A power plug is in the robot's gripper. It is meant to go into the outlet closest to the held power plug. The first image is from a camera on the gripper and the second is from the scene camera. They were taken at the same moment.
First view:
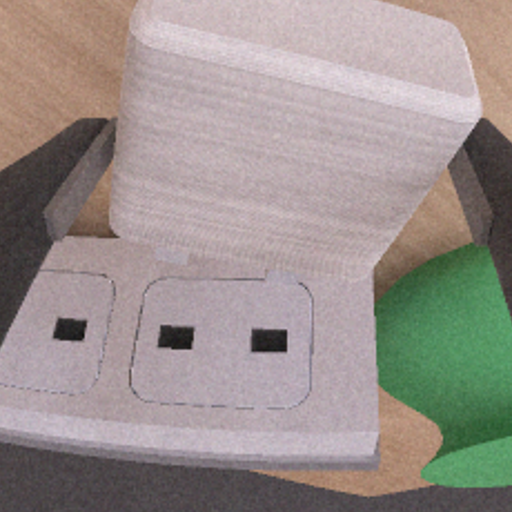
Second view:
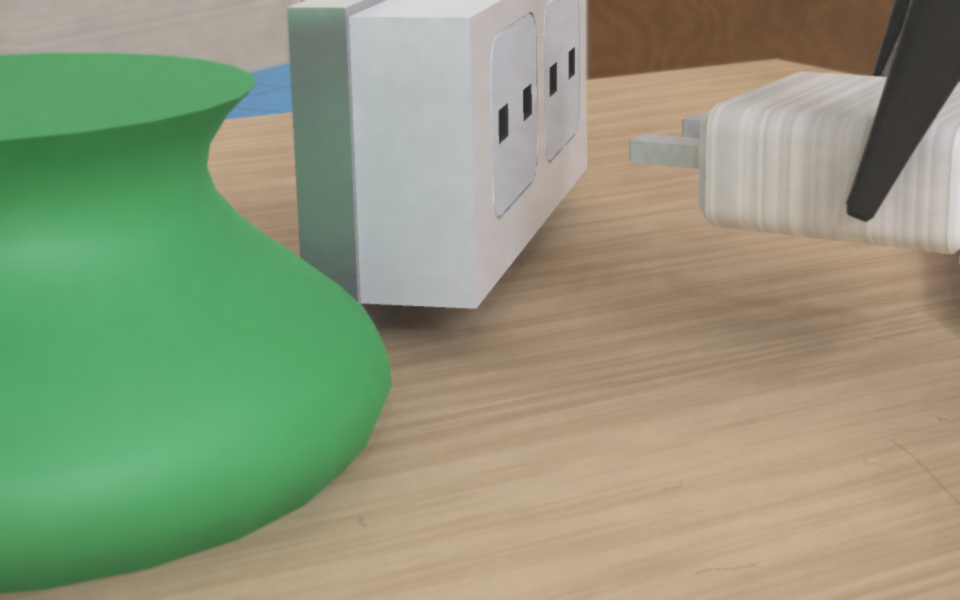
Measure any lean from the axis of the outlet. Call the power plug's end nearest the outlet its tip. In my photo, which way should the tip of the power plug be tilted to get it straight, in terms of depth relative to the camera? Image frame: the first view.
Toward the camera
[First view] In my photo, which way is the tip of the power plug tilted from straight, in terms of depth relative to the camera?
Away from the camera
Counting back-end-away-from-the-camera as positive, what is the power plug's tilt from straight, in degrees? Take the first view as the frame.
-6 degrees
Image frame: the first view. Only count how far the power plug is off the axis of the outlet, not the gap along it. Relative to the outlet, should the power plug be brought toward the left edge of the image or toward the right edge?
It should be brought toward the left edge.
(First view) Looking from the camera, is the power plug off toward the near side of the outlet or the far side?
Far side
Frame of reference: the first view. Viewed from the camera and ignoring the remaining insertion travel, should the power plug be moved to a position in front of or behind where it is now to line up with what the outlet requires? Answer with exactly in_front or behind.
in_front
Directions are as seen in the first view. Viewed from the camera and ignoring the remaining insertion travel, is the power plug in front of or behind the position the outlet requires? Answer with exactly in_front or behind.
behind
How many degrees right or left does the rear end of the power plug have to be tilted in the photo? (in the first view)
17° left.
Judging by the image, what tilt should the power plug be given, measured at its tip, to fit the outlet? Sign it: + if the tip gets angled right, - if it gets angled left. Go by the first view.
17°
